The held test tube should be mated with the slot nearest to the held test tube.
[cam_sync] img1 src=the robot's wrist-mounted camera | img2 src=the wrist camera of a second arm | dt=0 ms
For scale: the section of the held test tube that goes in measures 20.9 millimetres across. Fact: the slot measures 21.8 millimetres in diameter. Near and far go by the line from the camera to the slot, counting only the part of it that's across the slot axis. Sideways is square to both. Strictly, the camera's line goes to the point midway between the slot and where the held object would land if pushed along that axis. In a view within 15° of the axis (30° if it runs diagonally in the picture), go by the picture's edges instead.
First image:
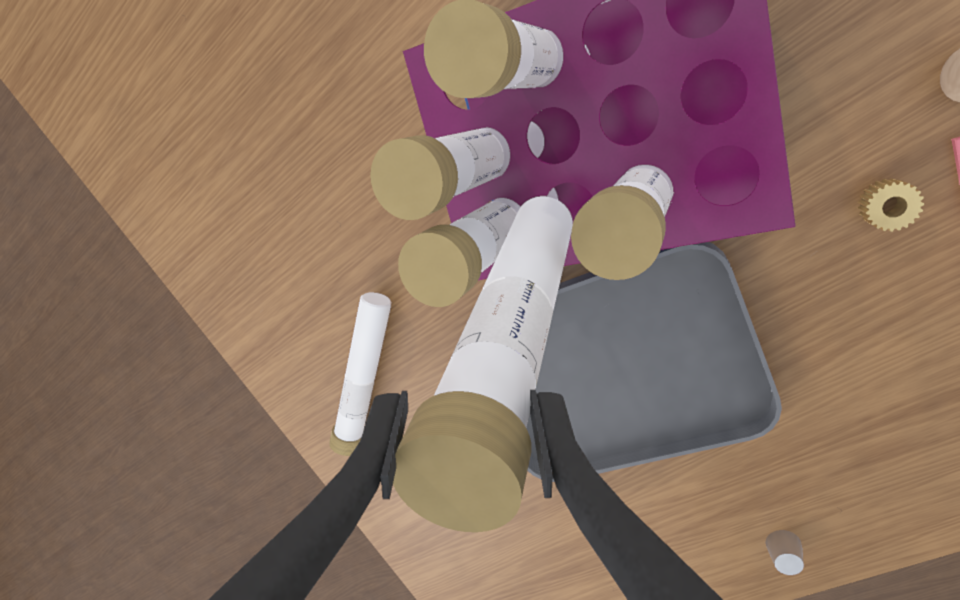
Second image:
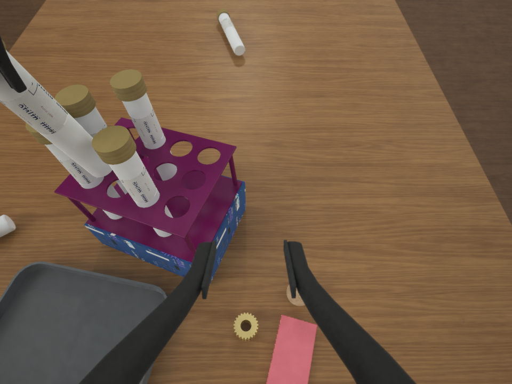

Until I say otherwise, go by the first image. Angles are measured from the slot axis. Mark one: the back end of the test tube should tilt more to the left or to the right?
left

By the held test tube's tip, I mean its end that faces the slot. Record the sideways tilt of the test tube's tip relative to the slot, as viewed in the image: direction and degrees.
Left, 8°

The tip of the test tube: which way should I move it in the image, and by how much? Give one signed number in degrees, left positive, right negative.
-8°

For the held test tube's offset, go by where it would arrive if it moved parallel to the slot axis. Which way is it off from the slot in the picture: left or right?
Left

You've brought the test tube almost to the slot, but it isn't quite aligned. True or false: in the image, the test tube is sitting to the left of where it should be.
True

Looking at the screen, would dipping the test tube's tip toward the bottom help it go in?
Yes

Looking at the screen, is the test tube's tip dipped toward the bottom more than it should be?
No
